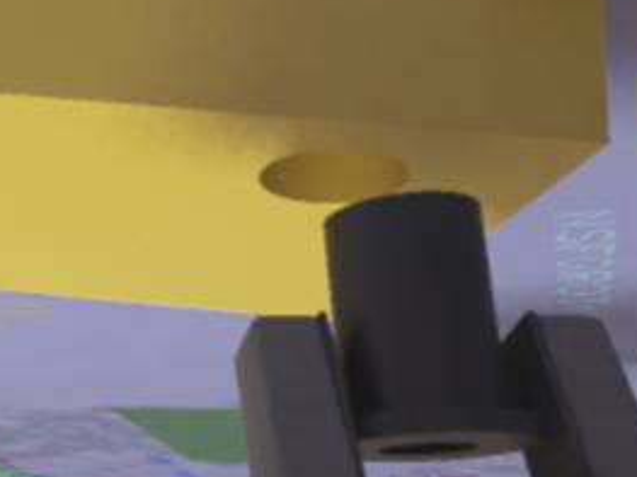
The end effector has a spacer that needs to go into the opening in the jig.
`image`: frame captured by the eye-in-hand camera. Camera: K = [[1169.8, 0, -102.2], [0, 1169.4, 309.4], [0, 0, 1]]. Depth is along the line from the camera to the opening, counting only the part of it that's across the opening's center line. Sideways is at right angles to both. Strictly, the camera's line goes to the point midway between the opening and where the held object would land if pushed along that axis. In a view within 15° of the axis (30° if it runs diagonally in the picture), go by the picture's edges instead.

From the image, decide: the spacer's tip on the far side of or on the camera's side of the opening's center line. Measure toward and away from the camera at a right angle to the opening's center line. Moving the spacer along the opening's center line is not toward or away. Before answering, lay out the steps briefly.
Tip at (399, 216), opening at (332, 177)
Gap along the axis ≈ 7.9 mm
Pushed straight in, it lands at (399, 135)
Its miss has a component of 39.6 px towards the camera
Scale that way ≈ 4.13 px/mm
Offset = 39.6 / 4.13 = 9.6 mm
Answer: camera's side

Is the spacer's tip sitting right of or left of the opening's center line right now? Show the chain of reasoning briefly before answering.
Tip at (399, 216), opening at (332, 177)
Gap along the axis ≈ 7.9 mm
Pushed straight in, it lands at (399, 135)
Its miss has a component of 66.8 px right
Scale that way ≈ 11.16 px/mm
Offset = 66.8 / 11.16 = 6.0 mm
Answer: right

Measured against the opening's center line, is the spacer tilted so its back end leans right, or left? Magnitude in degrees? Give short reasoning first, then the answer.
Tip at (399, 216)
20 mm back along its center line: (426, 437)
If it were straight, that would be at (399, 435)
The difference has a component of 26.5 px right
At about 12.74 px/mm, that's 26.5 / 12.74 = 2.1 mm
Its back end leans asin(2.1 / 20) = 6° that way, so its tip points left
Answer: right, 6 deg

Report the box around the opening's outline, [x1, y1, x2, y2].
[258, 148, 410, 203]

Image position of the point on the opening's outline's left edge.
(258, 180)

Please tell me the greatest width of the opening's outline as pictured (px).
152 px

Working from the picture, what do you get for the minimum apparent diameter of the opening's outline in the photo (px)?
55 px

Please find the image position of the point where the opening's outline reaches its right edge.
(410, 175)

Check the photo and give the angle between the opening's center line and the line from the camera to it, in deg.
68 deg
